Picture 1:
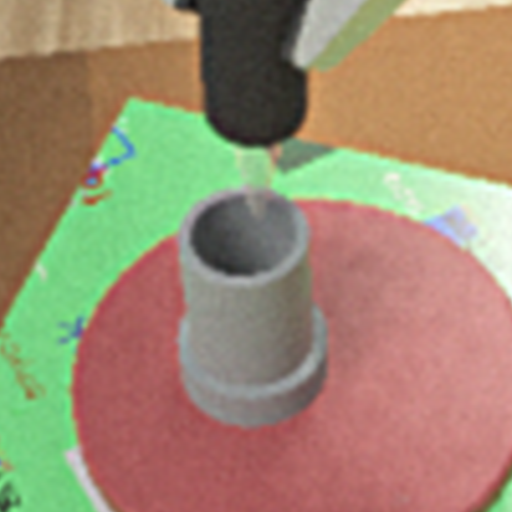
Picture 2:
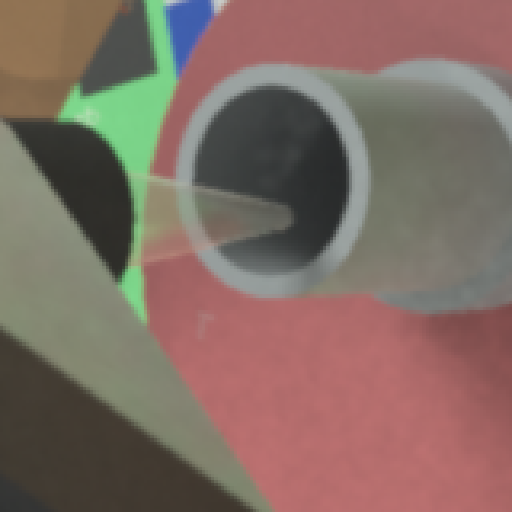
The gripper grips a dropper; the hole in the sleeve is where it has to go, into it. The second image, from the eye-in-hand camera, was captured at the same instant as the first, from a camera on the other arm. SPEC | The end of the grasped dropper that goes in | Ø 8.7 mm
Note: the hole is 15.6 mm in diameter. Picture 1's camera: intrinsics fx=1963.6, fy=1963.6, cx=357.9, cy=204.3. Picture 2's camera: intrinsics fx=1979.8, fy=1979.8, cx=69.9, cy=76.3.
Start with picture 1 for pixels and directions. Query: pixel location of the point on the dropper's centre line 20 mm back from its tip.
[256, 127]
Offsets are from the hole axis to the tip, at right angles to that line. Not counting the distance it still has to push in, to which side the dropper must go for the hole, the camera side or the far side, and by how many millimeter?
To the camera side, 3 mm.
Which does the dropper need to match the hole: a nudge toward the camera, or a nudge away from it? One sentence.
It needs a nudge toward the camera.
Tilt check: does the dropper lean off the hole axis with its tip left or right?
left
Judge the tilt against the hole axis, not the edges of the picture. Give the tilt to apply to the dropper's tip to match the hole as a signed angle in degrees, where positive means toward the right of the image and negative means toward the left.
+1.9°
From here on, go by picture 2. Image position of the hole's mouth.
[269, 180]
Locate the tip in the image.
[284, 216]
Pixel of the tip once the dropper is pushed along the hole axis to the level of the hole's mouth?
[293, 216]
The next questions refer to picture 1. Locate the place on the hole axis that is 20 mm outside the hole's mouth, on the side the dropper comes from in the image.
[234, 141]
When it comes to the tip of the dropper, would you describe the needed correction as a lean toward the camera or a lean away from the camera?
Toward
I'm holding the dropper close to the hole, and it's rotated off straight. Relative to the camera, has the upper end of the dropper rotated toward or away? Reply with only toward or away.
toward
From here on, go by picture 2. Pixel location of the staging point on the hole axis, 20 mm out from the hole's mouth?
[113, 175]
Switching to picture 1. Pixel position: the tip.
[258, 212]
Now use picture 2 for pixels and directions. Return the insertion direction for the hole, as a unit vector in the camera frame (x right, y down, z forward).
[0.65, 0.06, 0.76]
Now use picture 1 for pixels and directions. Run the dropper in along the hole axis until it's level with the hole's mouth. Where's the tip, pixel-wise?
[258, 218]
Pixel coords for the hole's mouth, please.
[243, 234]
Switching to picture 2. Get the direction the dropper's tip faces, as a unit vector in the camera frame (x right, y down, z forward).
[0.72, 0.04, 0.69]
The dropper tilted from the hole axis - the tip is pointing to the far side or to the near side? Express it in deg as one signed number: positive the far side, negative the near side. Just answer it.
-5.4
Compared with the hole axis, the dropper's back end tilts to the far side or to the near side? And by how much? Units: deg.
5.4° to the far side
